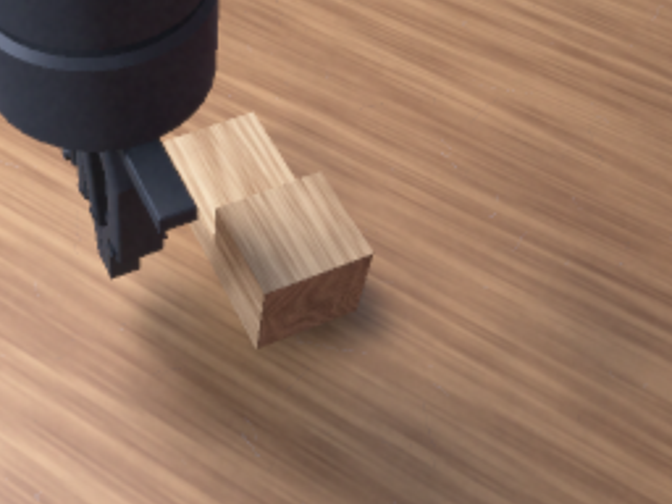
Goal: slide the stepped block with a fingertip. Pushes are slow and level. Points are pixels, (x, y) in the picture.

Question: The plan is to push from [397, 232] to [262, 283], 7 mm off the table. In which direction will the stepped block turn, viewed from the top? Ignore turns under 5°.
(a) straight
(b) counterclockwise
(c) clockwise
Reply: c
